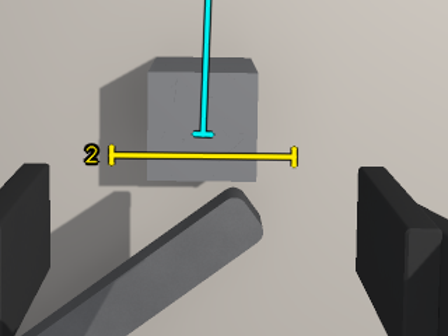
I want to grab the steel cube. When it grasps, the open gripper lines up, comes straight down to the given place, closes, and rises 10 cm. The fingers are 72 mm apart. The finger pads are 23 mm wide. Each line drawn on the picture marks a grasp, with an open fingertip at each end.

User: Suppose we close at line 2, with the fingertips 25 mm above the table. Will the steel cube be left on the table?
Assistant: No.
